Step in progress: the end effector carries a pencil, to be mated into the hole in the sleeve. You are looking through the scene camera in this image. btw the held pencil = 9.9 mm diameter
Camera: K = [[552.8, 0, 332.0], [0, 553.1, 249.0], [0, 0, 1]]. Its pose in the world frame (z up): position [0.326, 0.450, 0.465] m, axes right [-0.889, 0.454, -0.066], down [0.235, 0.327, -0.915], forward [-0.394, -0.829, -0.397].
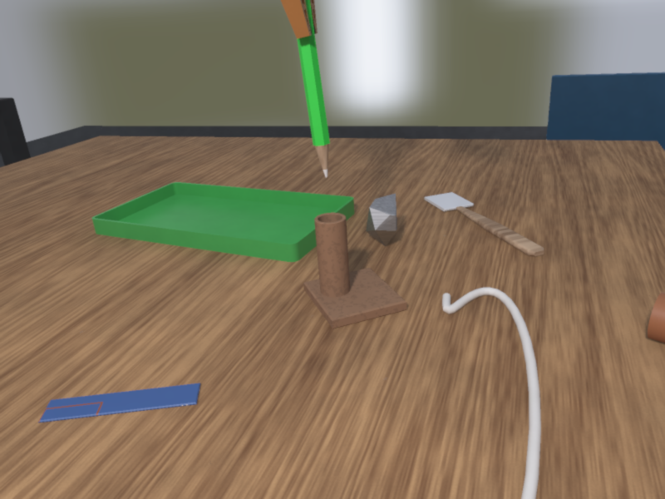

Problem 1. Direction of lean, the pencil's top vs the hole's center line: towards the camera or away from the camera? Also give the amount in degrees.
1° away
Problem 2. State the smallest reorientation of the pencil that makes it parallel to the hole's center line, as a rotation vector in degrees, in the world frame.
[-3, -3, 0]
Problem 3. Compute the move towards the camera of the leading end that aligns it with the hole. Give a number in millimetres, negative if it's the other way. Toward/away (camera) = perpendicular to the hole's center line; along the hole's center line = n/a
-6.8
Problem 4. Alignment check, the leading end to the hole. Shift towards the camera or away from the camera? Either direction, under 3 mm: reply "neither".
Away
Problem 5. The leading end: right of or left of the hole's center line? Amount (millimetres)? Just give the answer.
0.5 mm left
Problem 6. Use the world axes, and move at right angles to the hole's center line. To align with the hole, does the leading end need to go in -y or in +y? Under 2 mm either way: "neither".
-y
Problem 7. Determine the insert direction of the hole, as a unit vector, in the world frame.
[0.00, 0.00, -1.00]
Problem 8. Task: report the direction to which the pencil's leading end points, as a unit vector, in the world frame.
[-0.05, 0.05, -1.00]
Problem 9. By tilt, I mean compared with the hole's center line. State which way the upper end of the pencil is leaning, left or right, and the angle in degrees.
Left, 4 degrees
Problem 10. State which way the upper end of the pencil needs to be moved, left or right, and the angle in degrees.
Right, 4 degrees
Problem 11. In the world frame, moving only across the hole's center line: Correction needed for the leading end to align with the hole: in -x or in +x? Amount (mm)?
3.3 mm -x
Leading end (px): [326, 177]
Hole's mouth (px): [330, 217]
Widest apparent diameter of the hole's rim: 24 px
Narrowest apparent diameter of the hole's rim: 8 px
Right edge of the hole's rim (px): [342, 216]
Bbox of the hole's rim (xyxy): [318, 213, 342, 222]
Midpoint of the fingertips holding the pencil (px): [307, 35]
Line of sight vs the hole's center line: 70°
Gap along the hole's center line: 27.9 mm
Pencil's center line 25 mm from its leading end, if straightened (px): [323, 134]
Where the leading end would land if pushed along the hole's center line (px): [329, 221]
